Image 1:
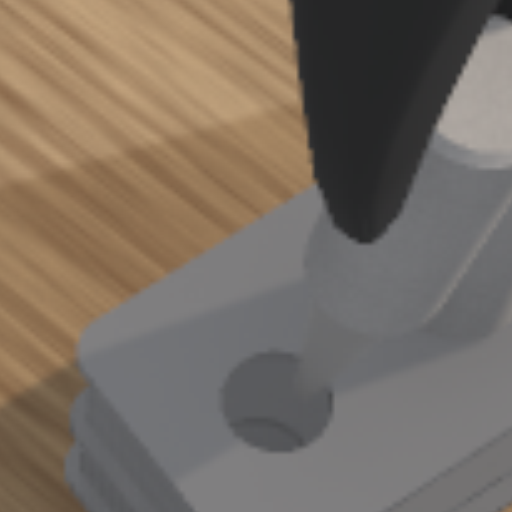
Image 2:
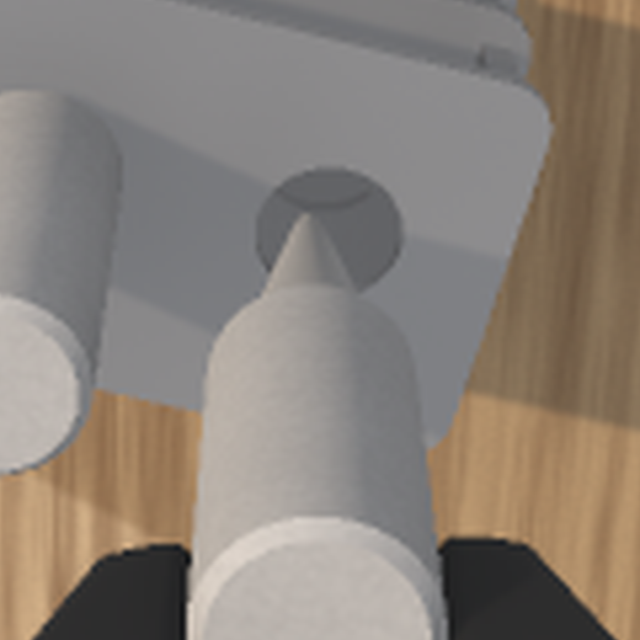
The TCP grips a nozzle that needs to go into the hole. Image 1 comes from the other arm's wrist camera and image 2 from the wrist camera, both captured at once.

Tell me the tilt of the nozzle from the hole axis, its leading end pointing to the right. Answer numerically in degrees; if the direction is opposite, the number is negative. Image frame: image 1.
-7
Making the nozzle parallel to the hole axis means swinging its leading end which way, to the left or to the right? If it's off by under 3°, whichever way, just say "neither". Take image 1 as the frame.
Right
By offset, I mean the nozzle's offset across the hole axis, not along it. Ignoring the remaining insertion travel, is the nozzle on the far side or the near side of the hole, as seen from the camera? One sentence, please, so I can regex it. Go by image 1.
It is on the far side.
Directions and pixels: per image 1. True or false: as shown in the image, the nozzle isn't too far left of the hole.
True
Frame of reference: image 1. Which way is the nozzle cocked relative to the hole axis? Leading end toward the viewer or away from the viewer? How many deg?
Away, 2°
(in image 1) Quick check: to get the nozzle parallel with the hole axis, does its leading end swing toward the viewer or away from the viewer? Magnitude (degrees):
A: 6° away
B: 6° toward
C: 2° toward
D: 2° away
C
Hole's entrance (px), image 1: x=276, y=401
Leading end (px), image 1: x=304, y=390
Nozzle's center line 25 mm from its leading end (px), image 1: x=362, y=292
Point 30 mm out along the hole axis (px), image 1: x=315, y=264
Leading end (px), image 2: x=308, y=227
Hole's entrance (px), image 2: x=329, y=234
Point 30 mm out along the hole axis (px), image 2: x=337, y=425
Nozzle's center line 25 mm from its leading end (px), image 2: x=310, y=348
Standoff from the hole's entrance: 3 mm
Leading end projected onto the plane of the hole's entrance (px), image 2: x=307, y=212
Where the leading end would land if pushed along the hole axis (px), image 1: x=301, y=401
